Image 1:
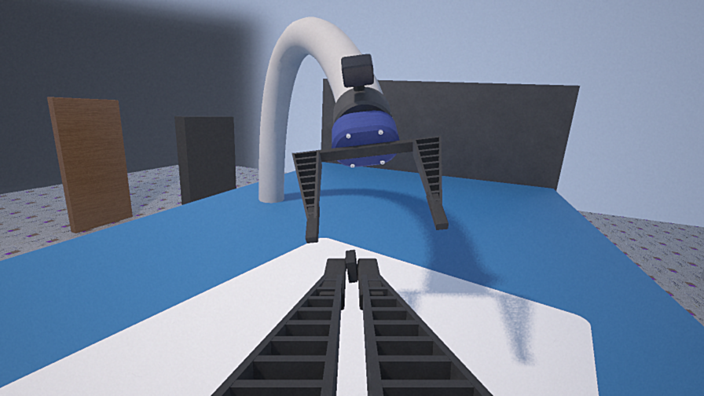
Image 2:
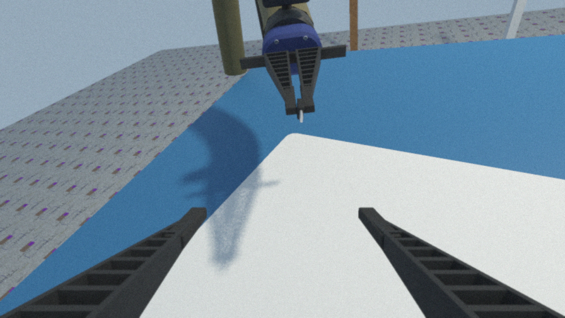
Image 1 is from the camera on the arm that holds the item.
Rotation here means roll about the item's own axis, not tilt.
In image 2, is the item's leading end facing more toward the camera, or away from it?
toward
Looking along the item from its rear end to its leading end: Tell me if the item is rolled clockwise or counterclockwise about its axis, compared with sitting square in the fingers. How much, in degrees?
8° counterclockwise
